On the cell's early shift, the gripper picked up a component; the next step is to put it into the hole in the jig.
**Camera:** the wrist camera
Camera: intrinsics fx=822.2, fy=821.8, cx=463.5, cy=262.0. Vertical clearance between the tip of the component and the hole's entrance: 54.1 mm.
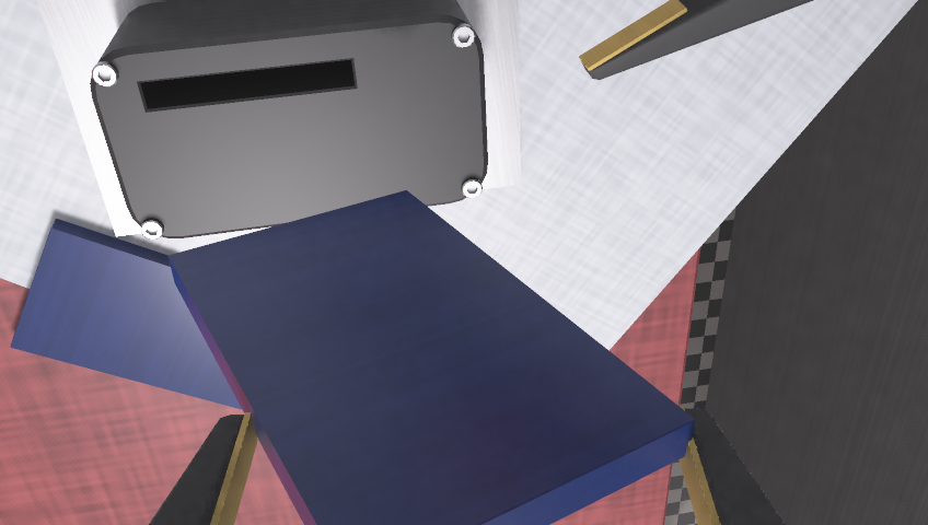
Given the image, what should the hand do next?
Swing the component's back end 19.7 degrees to the left and 6.9 degrees away from the viewer, pivoting on its tip. Move the component 12.6 mm to the left and 11.3 mm toward the viewer. Then guide it straight in.
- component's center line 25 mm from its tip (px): [343, 286]
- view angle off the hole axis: 20.6 degrees
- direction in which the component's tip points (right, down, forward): [-0.50, -0.42, 0.75]
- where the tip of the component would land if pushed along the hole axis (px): [296, 131]
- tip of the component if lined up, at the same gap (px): [236, 180]
